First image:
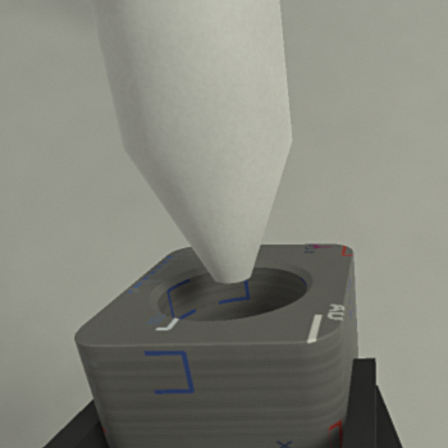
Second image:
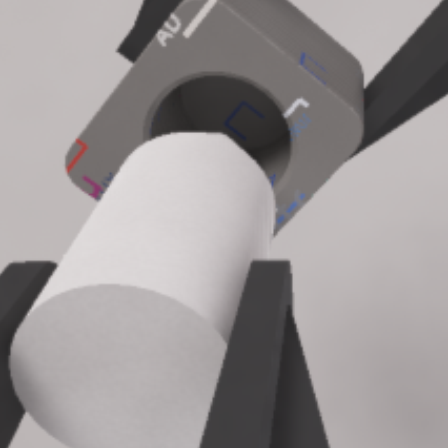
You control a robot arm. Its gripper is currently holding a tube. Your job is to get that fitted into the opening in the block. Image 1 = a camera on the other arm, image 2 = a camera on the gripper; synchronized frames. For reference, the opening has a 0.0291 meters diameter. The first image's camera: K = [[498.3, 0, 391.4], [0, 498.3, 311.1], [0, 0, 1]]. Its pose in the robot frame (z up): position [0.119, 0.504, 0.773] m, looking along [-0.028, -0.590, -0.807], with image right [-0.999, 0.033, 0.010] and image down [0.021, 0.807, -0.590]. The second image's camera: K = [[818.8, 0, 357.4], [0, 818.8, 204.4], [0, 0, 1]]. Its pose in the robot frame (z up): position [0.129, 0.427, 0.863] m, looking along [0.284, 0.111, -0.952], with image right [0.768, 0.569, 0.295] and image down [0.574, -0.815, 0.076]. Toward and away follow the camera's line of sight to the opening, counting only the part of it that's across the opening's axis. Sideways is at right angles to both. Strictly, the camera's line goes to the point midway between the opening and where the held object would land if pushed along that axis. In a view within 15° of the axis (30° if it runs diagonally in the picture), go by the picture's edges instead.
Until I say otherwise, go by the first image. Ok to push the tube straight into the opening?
Yes. It's lined up and straight, so slide it straight in.
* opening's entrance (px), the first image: (234, 286)
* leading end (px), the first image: (232, 276)
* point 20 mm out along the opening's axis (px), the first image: (218, 186)
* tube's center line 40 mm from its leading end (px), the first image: (197, 51)
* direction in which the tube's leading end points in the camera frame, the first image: [0.01, 0.90, 0.43]
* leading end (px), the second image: (218, 149)
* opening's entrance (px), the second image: (220, 145)
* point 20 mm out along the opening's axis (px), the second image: (202, 188)
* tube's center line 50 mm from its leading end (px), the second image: (164, 284)
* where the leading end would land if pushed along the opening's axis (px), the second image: (219, 145)
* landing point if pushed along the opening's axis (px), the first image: (234, 286)
